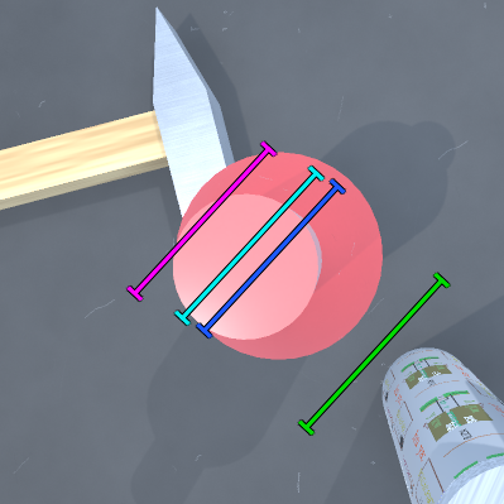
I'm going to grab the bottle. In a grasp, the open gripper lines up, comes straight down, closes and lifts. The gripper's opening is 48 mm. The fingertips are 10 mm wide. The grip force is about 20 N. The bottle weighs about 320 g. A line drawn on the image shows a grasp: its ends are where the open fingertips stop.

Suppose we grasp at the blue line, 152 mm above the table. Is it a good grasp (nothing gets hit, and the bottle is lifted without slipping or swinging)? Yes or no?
Yes
